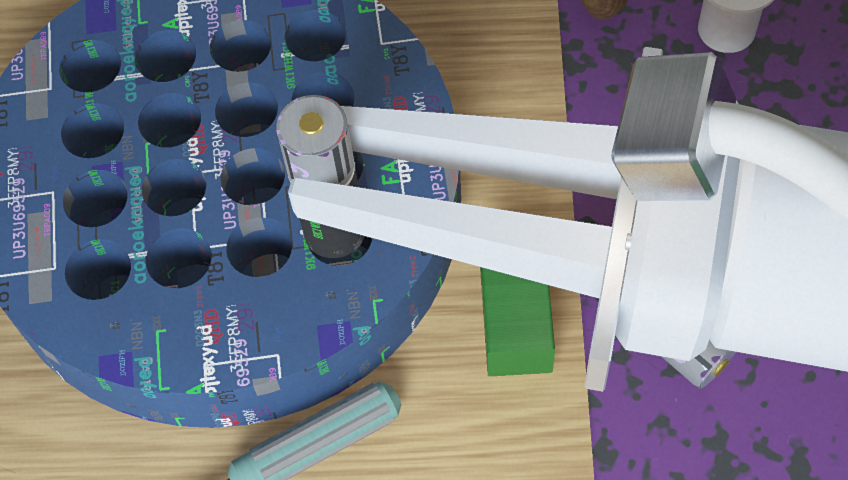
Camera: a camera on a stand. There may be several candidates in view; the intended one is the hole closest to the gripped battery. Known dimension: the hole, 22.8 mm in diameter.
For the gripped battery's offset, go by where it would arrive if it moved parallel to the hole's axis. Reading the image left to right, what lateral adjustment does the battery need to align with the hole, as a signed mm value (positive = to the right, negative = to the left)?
+1 mm
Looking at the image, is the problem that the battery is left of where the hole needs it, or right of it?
It's left of it.
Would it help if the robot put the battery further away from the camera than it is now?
Yes
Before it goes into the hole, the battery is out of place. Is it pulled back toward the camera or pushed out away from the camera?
Pulled back
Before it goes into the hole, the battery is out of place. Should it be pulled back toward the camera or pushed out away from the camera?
Pushed out
